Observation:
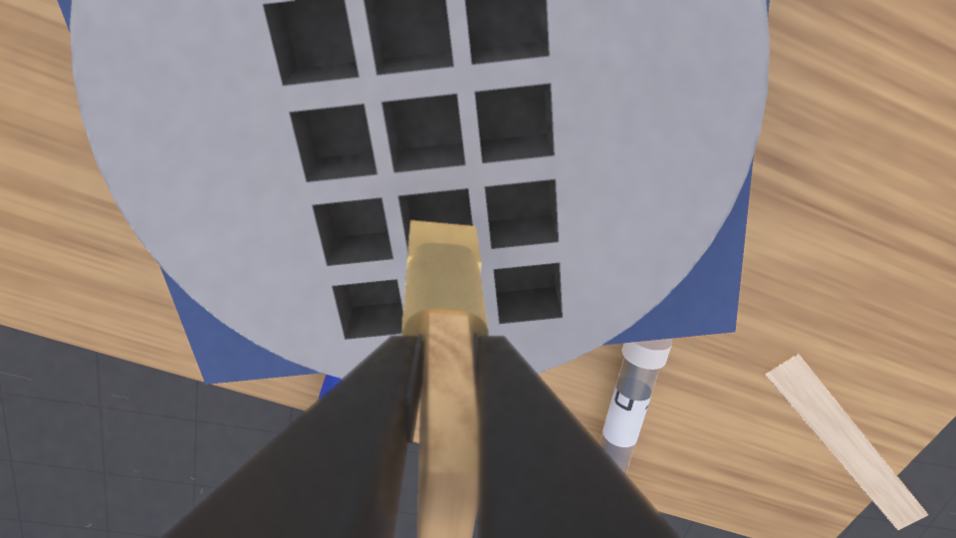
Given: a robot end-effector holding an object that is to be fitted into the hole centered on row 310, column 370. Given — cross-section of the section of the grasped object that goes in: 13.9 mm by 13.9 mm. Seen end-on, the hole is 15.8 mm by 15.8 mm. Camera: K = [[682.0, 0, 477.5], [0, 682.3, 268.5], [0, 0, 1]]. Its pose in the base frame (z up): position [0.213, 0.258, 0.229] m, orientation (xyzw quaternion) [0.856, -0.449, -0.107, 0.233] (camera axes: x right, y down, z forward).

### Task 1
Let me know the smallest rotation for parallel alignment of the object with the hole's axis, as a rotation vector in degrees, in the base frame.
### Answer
[0, -3, 0]
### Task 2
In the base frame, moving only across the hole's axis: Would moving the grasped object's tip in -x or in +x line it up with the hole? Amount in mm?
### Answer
27.3 mm -x
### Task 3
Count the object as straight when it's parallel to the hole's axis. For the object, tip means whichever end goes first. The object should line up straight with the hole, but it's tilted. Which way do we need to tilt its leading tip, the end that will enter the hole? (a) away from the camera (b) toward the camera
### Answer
b
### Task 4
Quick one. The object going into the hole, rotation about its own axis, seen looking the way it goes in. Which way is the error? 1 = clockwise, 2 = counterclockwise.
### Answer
1
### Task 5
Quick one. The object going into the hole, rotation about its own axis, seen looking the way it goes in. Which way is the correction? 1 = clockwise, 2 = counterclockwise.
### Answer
2
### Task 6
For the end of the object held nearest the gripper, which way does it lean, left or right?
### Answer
right
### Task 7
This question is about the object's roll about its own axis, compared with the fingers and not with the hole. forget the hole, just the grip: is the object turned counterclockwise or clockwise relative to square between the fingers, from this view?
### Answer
clockwise
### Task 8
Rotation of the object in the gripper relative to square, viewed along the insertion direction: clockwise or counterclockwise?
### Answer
Clockwise
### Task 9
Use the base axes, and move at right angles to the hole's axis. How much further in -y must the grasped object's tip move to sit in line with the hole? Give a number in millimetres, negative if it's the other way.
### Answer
-2.5
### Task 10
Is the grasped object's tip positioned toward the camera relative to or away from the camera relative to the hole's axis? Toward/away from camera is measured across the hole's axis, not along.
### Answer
toward
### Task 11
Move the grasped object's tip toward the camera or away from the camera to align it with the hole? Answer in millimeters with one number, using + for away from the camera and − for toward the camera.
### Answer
23.6
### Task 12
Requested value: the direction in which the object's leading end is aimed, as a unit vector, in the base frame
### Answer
[-0.06, 0.00, -1.00]
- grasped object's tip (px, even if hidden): [440, 251]
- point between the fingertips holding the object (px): [448, 353]
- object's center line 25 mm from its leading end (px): [441, 310]
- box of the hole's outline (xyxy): [331, 279, 407, 339]
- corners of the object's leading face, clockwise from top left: [412, 220], [474, 226], [466, 280], [407, 275]
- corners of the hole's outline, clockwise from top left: [331, 285], [397, 279], [407, 333], [344, 339]
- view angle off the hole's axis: 34°
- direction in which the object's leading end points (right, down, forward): [-0.06, -0.45, 0.89]
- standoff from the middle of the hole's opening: 9.3 mm
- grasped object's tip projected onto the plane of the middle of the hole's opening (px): [441, 232]
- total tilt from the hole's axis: 3°
